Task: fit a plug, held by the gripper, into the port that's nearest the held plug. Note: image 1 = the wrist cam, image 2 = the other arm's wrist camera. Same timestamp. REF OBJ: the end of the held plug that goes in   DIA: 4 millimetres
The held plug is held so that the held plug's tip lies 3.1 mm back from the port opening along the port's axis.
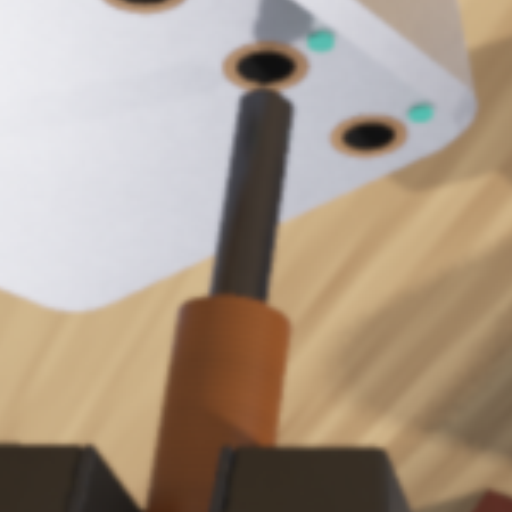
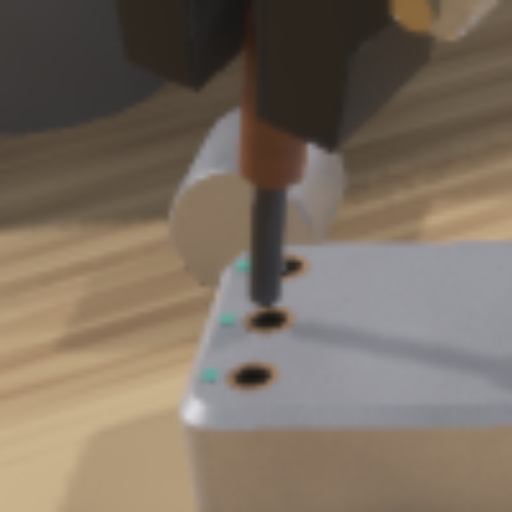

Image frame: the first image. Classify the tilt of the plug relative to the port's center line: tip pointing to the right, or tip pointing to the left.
Right
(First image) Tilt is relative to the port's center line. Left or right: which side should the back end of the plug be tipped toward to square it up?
Right
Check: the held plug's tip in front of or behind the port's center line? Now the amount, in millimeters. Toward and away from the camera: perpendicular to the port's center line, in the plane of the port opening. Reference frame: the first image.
In front, 0.5 mm
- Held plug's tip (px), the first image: (268, 98)
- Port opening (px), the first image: (266, 67)
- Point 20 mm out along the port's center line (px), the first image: (294, 304)
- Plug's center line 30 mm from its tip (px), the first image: (210, 484)
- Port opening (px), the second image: (269, 320)
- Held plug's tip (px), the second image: (263, 299)
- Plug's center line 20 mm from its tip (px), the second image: (272, 154)
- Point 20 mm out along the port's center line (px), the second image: (246, 165)
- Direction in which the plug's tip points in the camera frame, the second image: [-0.11, 0.65, 0.76]
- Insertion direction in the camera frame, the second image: [0.08, 0.73, 0.67]
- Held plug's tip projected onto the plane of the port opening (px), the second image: (267, 322)
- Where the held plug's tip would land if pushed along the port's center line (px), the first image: (263, 63)
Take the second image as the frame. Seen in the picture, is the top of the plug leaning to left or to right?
right
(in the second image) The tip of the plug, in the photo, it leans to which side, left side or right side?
left
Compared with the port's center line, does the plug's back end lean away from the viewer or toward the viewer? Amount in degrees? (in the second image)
Toward, 8 deg
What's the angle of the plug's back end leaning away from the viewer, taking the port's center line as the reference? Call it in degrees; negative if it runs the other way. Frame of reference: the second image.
-8
